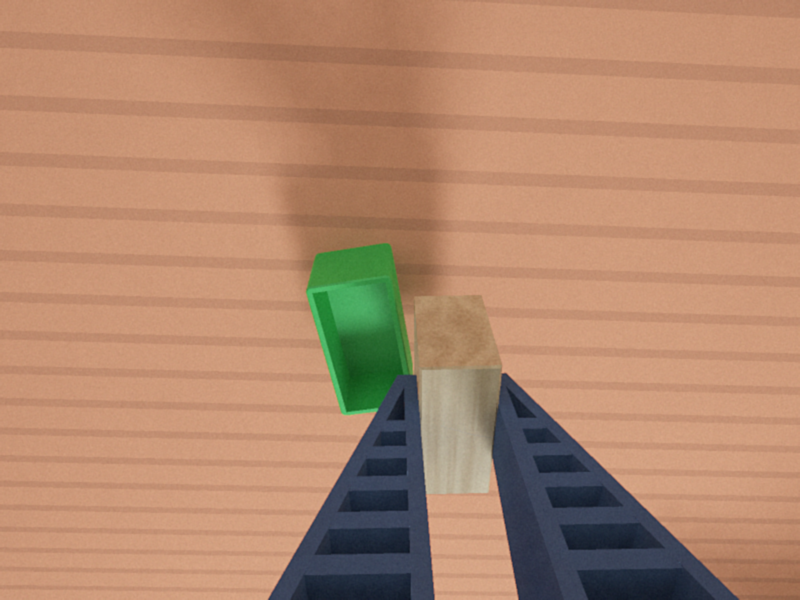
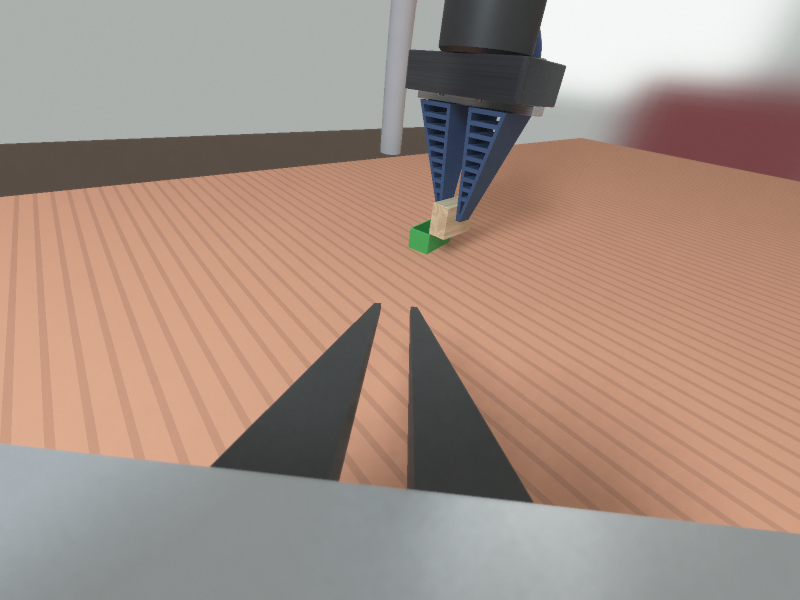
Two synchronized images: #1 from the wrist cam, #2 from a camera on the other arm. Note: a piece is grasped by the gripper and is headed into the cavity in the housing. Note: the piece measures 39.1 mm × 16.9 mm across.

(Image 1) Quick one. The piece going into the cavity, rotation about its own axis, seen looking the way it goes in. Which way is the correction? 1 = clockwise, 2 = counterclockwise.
2

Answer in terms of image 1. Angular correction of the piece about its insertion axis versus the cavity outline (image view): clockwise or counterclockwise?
counterclockwise

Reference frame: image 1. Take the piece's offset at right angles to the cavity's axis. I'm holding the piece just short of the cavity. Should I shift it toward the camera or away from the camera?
I should shift it toward the camera.

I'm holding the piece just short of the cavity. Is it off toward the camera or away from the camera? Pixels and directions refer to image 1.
It's off away from the camera.

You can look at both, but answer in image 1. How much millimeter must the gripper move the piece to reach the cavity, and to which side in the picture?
21.9 mm to the left

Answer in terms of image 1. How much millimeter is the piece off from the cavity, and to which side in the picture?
21.9 mm to the right

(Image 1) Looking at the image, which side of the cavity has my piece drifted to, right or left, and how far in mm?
Right, 21.9 mm
